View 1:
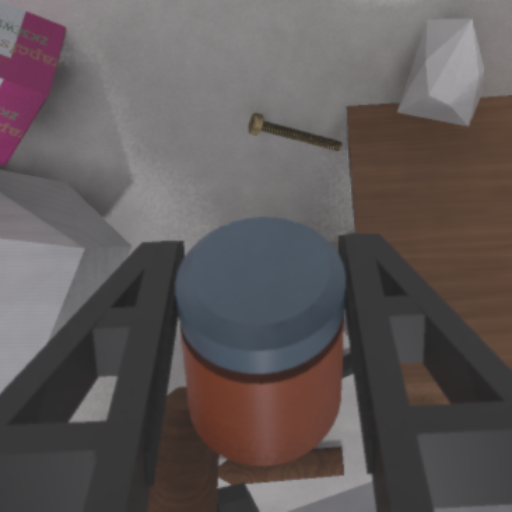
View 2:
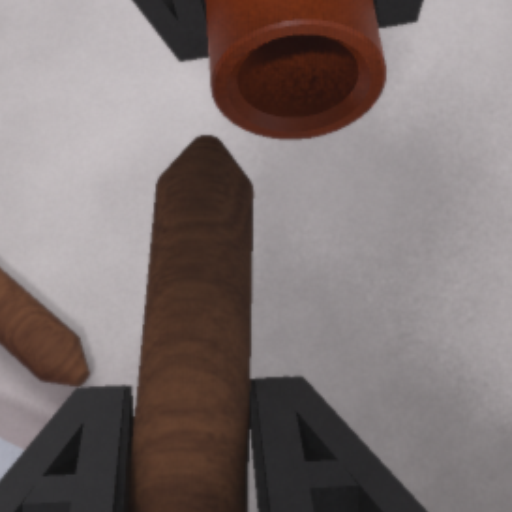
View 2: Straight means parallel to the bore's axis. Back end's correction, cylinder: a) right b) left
a

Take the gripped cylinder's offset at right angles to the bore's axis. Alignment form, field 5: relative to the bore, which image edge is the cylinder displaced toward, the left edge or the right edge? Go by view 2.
Left edge

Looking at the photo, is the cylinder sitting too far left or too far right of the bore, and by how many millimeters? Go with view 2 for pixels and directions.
Too far left, 11.1 mm

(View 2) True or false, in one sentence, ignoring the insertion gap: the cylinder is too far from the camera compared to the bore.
True, it is too far from the camera.

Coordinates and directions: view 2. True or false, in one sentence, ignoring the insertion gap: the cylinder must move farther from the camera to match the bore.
False, it must not move farther from the camera.
